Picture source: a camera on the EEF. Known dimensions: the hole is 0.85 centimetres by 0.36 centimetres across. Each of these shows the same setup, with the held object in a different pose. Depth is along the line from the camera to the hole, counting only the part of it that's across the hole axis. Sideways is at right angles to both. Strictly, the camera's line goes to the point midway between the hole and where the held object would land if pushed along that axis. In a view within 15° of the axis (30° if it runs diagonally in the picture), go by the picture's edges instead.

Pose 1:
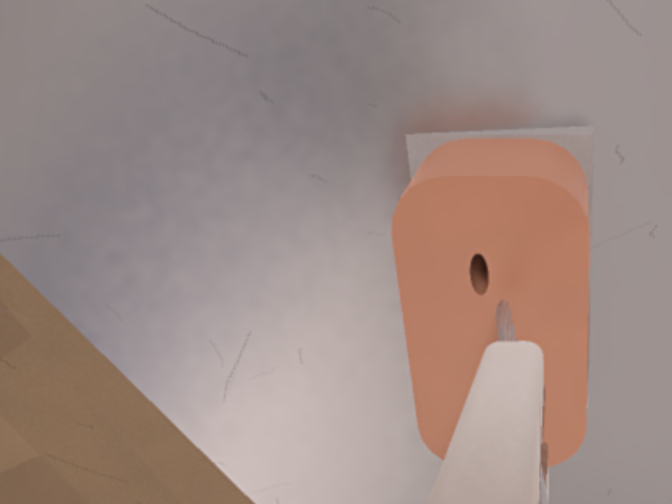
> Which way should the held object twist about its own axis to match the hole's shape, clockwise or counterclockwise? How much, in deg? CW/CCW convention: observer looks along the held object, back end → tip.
counterclockwise, 1°

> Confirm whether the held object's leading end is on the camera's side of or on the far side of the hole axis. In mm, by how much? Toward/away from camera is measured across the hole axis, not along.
far side, 4 mm

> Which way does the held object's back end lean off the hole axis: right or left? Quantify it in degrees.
right, 9°

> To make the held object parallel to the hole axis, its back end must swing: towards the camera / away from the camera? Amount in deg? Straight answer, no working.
away, 3°

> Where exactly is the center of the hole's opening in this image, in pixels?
(479, 274)

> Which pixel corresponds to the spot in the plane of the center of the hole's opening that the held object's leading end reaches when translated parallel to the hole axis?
(507, 299)

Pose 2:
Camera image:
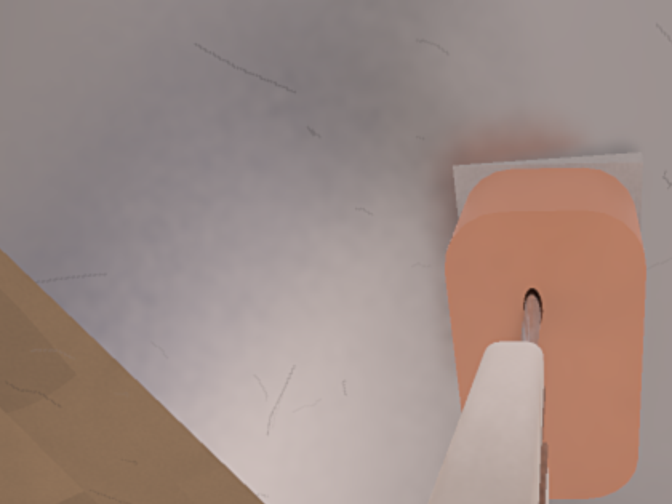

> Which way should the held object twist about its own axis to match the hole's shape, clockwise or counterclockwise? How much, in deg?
0°

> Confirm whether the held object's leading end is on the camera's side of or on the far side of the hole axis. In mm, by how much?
0 mm

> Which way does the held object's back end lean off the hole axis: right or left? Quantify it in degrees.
0°

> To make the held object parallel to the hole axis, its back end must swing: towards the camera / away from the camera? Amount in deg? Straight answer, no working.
0°

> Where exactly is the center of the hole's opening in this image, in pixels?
(533, 308)

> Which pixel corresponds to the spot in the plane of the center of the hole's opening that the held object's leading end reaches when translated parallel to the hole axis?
(533, 308)

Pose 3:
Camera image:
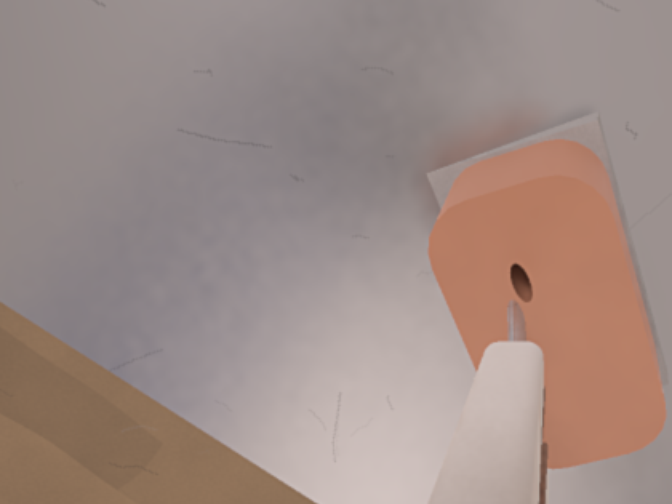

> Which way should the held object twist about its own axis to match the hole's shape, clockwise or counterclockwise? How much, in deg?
counterclockwise, 6°

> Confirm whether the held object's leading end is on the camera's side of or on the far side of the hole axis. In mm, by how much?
far side, 2 mm

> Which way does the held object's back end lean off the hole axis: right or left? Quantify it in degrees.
right, 5°

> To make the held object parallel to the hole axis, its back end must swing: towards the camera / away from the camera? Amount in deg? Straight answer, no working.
away, 2°

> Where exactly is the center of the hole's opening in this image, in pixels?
(521, 283)

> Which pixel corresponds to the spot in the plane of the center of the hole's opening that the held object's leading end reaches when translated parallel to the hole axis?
(520, 292)

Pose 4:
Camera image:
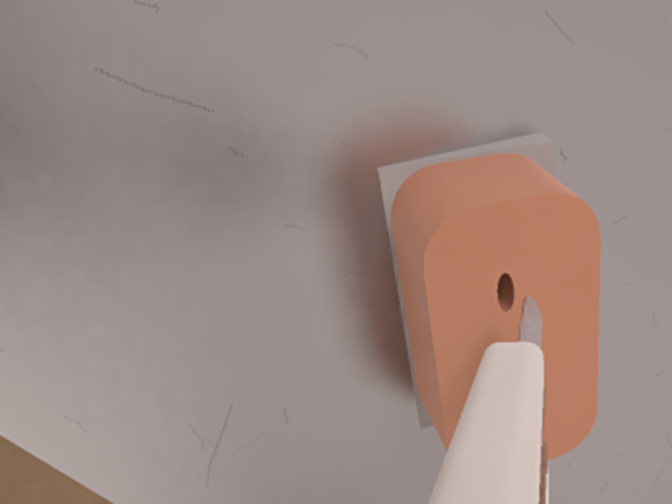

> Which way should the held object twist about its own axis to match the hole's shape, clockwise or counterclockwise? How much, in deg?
clockwise, 14°

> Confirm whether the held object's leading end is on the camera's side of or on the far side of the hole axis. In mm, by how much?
camera's side, 1 mm

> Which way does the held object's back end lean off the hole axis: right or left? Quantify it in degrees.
left, 19°

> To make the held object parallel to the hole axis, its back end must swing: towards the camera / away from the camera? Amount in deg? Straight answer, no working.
away, 16°

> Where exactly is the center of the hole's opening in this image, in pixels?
(505, 292)

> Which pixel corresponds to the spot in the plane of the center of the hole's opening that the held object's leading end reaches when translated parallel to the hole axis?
(508, 285)

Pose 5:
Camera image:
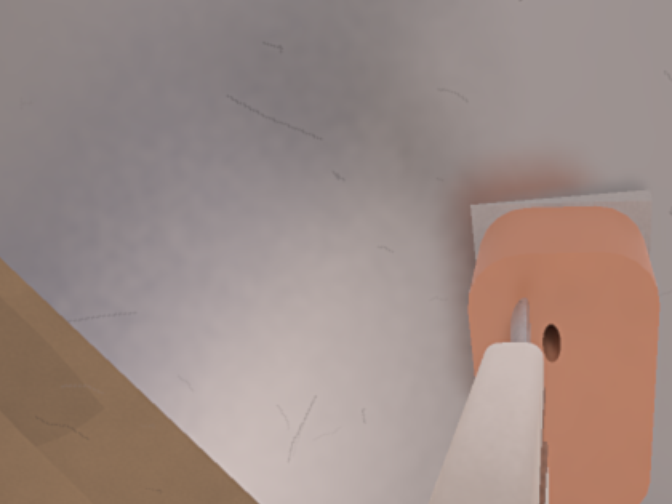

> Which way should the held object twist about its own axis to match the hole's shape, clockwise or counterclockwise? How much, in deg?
counterclockwise, 18°

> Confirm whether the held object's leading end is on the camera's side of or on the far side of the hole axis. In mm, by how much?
camera's side, 8 mm

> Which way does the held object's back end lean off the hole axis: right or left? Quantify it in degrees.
right, 3°

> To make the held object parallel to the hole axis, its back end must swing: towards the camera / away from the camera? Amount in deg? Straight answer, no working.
away, 1°

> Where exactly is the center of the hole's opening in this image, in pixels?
(551, 343)

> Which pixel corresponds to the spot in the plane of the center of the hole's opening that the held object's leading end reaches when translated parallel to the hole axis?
(520, 305)

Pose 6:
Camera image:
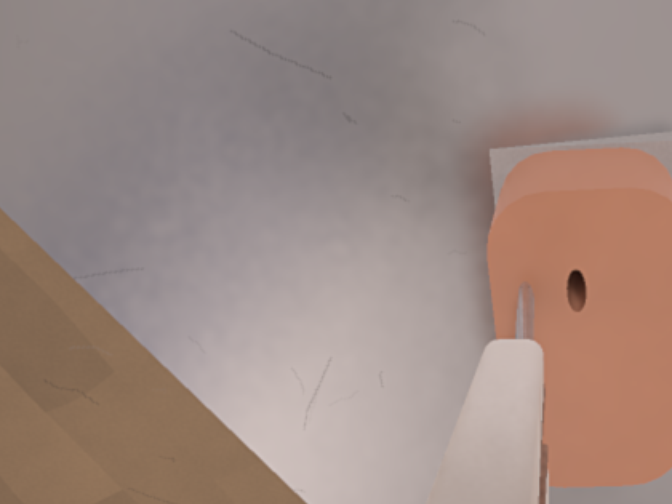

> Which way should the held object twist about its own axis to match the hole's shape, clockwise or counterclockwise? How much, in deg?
counterclockwise, 2°

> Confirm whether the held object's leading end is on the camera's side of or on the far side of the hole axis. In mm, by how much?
far side, 2 mm

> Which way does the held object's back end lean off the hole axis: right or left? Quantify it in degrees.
right, 2°

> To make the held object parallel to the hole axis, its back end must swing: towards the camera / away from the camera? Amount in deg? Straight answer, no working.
towards, 3°

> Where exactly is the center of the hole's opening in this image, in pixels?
(576, 291)

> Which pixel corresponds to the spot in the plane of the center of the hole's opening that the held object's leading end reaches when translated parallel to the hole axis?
(526, 295)

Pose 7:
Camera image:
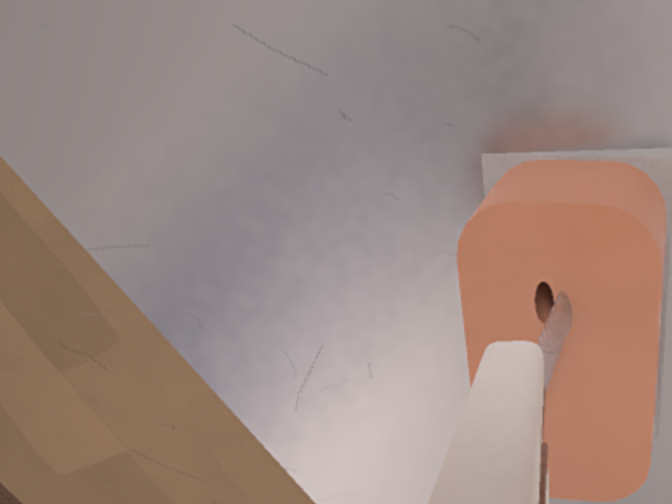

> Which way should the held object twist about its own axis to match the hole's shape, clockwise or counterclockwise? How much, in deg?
clockwise, 4°

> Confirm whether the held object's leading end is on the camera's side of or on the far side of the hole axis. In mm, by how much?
0 mm

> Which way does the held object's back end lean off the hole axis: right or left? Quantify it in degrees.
left, 2°

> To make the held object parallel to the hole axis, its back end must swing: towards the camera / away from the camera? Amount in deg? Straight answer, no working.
towards, 2°

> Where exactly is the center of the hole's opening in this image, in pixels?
(544, 303)

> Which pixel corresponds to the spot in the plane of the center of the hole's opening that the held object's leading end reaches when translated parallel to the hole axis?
(564, 310)
